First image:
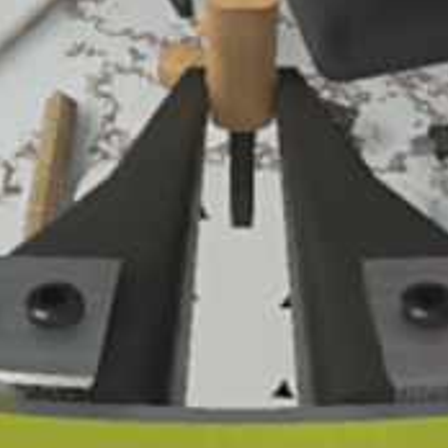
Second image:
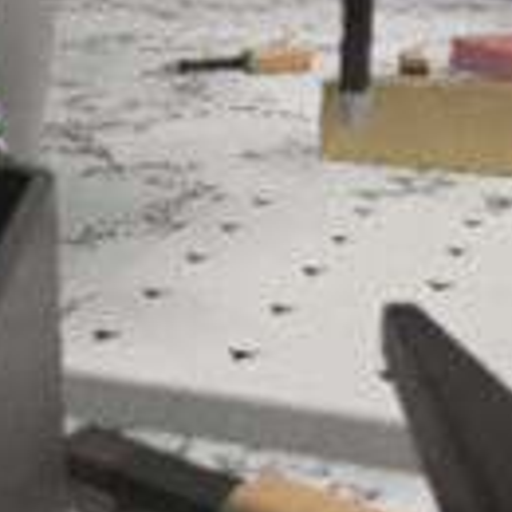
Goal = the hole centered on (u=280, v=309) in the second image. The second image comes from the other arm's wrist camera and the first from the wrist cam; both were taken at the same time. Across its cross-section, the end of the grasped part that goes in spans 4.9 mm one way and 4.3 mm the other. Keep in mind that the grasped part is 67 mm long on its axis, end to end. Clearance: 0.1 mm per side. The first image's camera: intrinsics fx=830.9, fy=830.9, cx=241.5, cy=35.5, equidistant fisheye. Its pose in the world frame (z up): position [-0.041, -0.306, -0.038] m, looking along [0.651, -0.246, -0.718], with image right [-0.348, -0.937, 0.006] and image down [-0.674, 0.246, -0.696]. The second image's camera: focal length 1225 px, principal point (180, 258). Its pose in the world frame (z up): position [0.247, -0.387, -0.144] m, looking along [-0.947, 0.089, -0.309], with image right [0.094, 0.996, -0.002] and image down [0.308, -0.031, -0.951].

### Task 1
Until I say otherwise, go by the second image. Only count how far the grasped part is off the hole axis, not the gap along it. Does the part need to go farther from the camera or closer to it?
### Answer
Farther from the camera, by 3.1 mm.
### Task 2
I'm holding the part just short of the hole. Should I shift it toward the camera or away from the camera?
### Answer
I should shift it away from the camera.
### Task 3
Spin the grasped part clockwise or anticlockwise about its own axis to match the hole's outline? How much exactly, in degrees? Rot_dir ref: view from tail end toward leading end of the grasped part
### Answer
Can't tell exactly from this view: probably between 20 degrees clockwise and 14 degrees anticlockwise. I'd look again from closer, or from another side.
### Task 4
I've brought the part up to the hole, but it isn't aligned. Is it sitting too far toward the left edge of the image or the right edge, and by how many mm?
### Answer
The right edge, 11.7 mm
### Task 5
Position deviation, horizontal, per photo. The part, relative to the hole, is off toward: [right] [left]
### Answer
Right
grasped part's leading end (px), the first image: (242, 224)
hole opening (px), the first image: (290, 302)
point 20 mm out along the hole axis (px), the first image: (295, 264)
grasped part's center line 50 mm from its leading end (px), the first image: (242, 58)
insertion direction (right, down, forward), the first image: [-0.01, 0.70, 0.72]
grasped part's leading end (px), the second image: (352, 125)
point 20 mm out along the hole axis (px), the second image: (283, 204)
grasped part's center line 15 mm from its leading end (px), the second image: (356, 37)
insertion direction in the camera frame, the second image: [0.00, 0.95, 0.31]
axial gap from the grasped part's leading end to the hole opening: 35.3 mm
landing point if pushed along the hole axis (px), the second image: (344, 317)
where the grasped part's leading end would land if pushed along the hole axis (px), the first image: (241, 298)
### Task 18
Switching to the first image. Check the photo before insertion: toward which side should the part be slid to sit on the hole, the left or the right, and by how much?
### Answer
The right, 12.1 mm
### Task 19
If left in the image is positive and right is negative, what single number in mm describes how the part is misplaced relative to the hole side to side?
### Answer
+12.1 mm
